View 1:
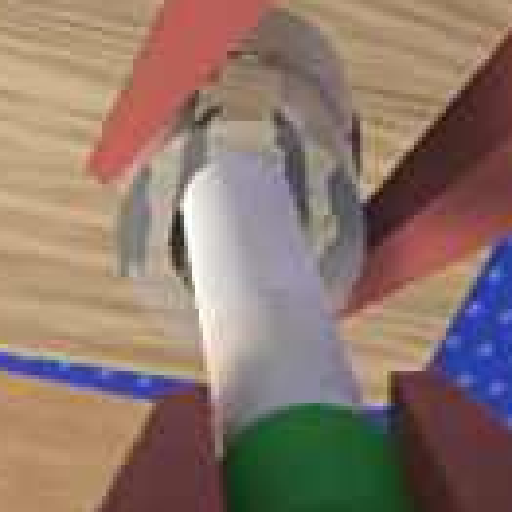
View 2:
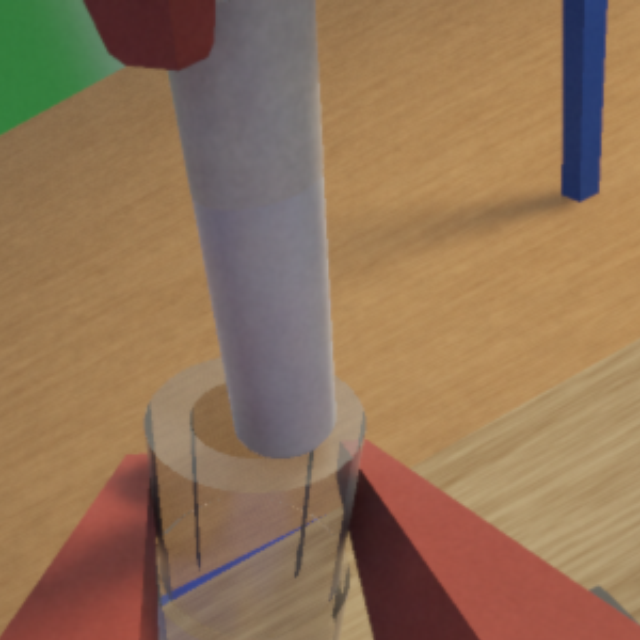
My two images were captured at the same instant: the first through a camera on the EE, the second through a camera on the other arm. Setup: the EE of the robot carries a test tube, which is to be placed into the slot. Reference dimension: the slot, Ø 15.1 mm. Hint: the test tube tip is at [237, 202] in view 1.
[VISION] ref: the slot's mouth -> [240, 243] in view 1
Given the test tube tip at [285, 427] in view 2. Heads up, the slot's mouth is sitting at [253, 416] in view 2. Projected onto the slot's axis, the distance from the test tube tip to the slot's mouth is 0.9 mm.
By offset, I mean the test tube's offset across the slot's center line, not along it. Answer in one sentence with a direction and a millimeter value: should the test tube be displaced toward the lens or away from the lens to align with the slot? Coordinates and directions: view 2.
It should be displaced 3 mm away from the lens.
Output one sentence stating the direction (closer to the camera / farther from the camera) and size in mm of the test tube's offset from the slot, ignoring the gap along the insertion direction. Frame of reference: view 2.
The test tube is 3 mm closer to the camera.
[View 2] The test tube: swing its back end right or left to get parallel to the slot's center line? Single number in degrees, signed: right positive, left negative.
8
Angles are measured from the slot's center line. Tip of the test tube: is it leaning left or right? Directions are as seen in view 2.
Right.
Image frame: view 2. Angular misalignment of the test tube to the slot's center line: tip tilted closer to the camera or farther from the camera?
Farther
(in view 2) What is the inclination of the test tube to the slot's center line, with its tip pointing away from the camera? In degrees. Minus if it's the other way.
2
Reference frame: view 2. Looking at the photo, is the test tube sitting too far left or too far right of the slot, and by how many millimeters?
Too far right, 4 mm
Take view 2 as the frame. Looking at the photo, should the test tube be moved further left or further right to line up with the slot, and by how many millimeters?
Further left, 4 mm
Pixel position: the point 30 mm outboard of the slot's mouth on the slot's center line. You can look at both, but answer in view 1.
[236, 377]
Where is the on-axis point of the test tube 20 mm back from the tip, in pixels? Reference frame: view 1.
[260, 298]
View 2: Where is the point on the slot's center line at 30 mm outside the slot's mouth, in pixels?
[260, 152]
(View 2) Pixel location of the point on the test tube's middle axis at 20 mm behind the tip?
[266, 269]
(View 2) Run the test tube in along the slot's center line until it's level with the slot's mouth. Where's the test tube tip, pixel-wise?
[284, 433]
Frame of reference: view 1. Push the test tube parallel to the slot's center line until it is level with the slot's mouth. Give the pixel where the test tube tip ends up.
[237, 200]
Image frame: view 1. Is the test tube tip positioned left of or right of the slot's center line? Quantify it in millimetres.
0 mm
